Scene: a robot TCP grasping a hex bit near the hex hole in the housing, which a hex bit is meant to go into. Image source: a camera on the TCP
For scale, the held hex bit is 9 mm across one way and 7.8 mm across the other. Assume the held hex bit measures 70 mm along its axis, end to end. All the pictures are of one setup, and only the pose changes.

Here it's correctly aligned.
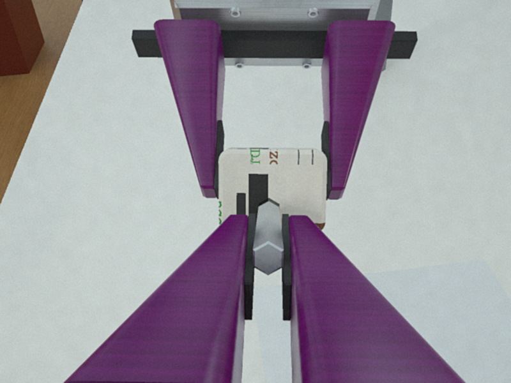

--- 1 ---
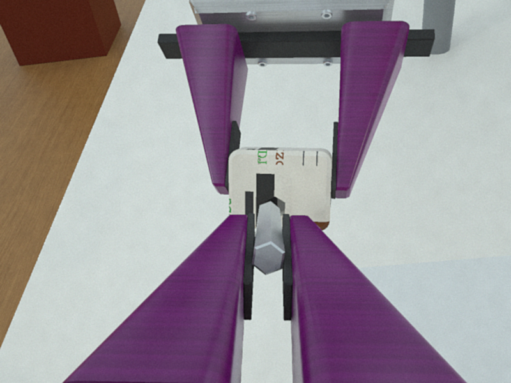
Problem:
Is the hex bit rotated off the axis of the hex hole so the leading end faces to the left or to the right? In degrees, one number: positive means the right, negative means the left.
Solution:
-8
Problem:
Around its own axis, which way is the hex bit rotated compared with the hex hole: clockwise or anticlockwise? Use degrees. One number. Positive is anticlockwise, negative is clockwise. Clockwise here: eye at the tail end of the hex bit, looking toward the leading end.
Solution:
-9
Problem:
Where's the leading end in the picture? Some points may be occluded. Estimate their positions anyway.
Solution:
(268, 212)
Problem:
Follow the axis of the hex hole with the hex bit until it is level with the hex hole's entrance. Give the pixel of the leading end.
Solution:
(274, 203)
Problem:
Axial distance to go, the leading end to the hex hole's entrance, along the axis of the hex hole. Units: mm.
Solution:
Can't tell exactly from nearly end-on: probably 3 to 26 mm. A side view would help.

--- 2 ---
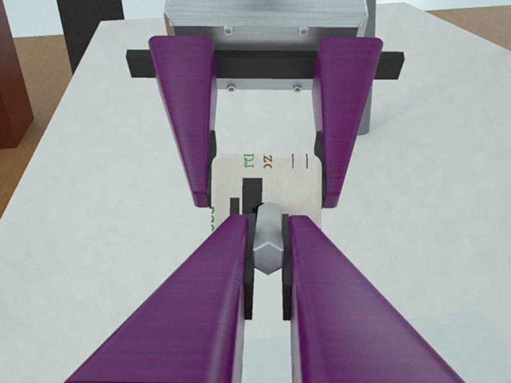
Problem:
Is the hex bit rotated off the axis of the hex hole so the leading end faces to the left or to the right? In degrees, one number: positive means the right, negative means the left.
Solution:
+2
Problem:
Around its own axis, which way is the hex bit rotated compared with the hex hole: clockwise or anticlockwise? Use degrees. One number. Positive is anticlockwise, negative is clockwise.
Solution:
0
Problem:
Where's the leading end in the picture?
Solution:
(268, 212)
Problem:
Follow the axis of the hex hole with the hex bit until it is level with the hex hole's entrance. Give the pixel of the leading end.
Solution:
(268, 212)
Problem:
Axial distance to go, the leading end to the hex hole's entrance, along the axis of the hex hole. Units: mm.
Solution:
Can't tell exactly from nearly end-on: probably 0 to 8 mm. A side view would help.

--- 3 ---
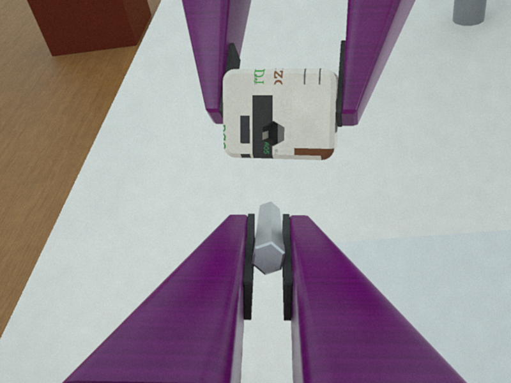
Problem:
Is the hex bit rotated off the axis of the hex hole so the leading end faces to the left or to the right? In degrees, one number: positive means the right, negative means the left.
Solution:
-11
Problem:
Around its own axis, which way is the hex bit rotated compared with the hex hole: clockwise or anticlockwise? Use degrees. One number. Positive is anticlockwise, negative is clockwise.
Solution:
-10
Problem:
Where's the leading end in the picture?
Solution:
(268, 212)
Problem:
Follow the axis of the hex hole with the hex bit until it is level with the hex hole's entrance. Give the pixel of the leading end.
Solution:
(269, 211)
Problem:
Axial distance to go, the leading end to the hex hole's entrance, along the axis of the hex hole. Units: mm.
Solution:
Can't tell exactly from nearly end-on: probably 0 to 9 mm. A side view would help.

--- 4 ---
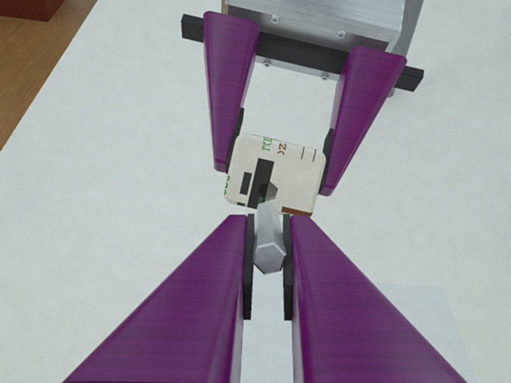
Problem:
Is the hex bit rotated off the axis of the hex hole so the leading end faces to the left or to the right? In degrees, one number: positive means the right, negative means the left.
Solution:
-1
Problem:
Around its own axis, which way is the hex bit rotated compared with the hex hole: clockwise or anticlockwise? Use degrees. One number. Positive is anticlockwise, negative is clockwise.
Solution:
-4
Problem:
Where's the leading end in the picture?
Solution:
(266, 212)
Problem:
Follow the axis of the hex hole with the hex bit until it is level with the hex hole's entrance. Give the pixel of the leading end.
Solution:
(267, 197)
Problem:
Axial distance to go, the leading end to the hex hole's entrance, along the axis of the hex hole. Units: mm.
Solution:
Can't tell exactly from nearly end-on: probably 26 to 51 mm. A side view would help.

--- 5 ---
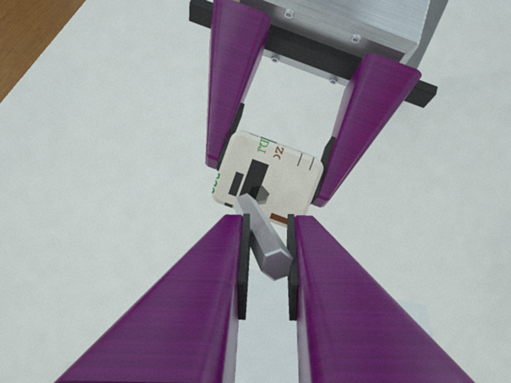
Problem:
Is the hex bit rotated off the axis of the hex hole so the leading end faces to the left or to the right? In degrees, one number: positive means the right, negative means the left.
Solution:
-10
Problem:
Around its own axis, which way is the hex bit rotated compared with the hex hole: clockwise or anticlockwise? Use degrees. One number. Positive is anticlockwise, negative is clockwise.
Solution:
+9
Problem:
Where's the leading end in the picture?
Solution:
(244, 204)
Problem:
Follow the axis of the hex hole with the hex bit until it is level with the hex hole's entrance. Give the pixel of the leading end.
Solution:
(248, 192)
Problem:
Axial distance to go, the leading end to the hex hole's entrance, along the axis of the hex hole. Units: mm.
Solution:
Can't tell exactly from nearly end-on: probably 14 to 38 mm. A side view would help.

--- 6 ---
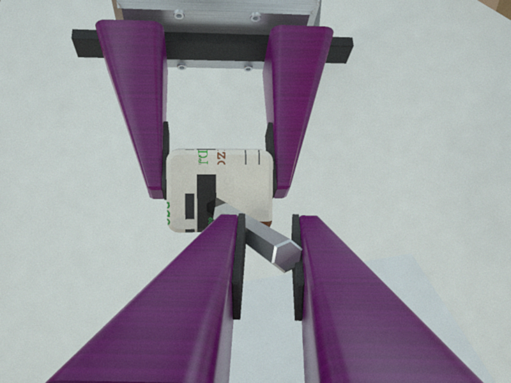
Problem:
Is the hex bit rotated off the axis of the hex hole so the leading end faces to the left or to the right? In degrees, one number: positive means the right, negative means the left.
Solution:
-11
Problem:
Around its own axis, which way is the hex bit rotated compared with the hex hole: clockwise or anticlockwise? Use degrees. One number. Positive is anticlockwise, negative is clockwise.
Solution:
-10
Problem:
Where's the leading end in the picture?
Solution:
(223, 214)
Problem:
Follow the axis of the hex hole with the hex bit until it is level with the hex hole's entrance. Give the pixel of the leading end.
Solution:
(222, 209)
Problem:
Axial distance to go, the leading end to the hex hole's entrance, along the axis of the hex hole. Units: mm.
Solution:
Can't tell exactly from nearly end-on: probably 0 to 20 mm. A side view would help.

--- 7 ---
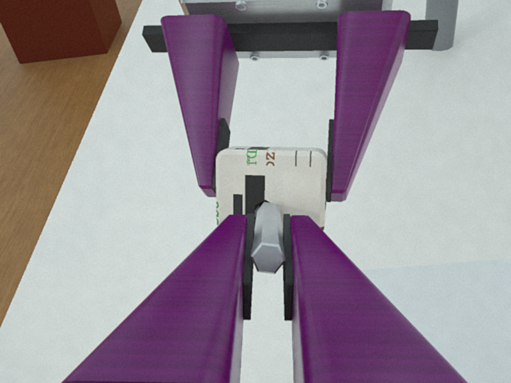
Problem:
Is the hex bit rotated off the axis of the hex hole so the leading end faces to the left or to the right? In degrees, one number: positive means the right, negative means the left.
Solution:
-8
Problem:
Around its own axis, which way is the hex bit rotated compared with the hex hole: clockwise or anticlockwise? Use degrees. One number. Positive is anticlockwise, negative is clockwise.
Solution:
+23
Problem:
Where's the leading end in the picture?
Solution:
(268, 212)
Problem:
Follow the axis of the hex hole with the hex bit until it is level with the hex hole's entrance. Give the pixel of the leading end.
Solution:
(269, 211)
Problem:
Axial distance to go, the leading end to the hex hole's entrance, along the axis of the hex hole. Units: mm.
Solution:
1 mm
